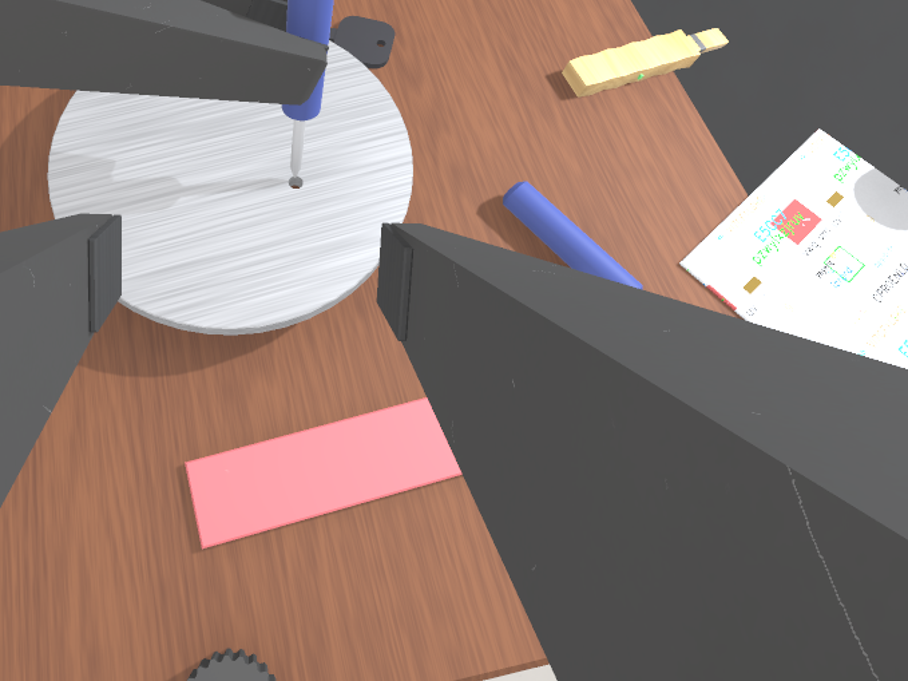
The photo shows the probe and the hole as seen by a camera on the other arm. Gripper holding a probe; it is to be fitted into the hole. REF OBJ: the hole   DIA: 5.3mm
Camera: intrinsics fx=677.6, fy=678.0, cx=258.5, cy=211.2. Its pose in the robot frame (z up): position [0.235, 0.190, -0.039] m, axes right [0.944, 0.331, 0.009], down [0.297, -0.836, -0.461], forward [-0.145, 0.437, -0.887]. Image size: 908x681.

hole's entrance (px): [295, 182]
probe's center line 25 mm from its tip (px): [299, 128]
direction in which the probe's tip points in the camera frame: [-0.02, 0.61, 0.79]
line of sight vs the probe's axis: 40°
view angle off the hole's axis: 30°
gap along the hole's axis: 1.6 mm
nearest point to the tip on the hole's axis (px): [296, 180]
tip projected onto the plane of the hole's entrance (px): [294, 179]
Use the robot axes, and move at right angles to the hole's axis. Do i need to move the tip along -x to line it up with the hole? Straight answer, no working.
no
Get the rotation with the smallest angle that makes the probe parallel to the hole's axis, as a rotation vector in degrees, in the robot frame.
[10, 3, 0]
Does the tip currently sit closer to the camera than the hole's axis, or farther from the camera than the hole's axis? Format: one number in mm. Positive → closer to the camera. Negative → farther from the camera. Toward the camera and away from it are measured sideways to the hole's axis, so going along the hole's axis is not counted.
-1.0
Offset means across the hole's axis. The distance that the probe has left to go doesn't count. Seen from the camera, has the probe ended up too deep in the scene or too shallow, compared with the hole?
Too deep
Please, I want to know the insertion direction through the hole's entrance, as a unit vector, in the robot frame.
[0.00, 0.00, -1.00]
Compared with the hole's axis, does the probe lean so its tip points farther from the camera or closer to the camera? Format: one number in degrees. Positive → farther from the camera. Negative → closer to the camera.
-10
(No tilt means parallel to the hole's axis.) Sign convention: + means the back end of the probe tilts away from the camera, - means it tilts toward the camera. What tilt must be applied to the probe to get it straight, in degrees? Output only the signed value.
-10
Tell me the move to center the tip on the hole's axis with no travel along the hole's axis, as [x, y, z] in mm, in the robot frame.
[0.8, -0.9, 0.0]
